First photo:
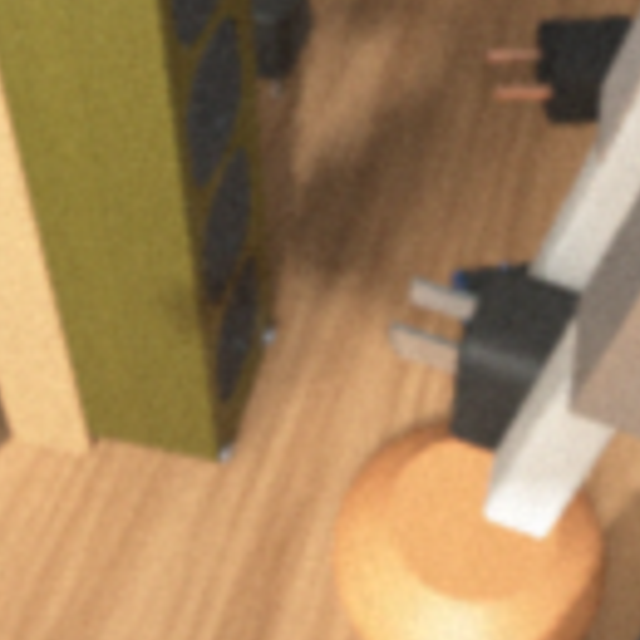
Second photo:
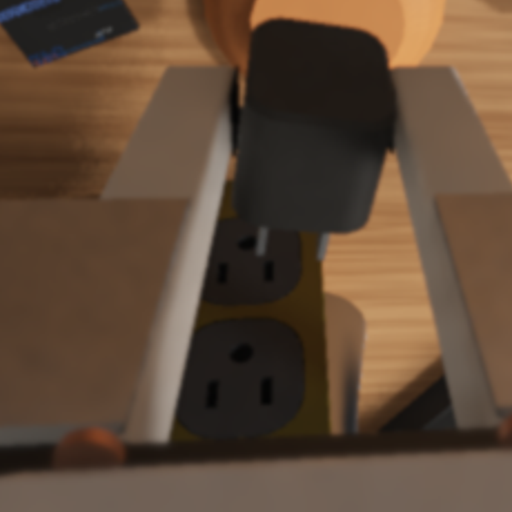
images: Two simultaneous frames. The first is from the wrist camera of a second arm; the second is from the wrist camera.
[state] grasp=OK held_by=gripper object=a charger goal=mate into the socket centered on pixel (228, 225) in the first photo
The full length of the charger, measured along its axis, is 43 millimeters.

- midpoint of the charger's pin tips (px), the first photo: (400, 326)
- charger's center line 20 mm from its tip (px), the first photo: (490, 356)
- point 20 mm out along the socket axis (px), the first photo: (314, 241)
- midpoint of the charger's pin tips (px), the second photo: (291, 230)
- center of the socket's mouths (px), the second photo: (240, 373)
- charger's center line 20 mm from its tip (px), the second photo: (304, 159)
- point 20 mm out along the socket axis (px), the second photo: (234, 321)
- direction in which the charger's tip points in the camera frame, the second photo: [-0.20, 0.78, 0.59]
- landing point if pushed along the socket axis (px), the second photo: (295, 349)
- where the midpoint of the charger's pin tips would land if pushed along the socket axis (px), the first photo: (210, 290)
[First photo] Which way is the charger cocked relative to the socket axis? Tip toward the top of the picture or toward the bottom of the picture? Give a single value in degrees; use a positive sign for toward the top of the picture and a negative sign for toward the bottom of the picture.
7
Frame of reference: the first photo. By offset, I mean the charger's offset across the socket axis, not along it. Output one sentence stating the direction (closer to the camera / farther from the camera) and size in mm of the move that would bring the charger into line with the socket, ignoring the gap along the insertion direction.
Move it 3.3 mm farther from the camera.
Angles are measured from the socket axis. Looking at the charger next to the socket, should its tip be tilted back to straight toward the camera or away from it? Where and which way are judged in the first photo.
Its tip should be tilted back toward the camera.
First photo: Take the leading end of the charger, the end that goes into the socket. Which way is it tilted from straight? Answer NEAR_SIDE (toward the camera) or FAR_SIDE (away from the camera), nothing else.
FAR_SIDE
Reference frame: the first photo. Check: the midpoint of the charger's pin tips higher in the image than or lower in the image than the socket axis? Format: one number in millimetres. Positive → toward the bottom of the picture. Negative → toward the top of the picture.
14.3
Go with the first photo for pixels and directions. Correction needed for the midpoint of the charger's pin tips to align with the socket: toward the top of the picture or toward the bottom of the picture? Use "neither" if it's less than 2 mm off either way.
up
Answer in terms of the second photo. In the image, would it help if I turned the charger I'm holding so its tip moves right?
Yes
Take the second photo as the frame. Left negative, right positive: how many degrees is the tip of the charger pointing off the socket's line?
-9°
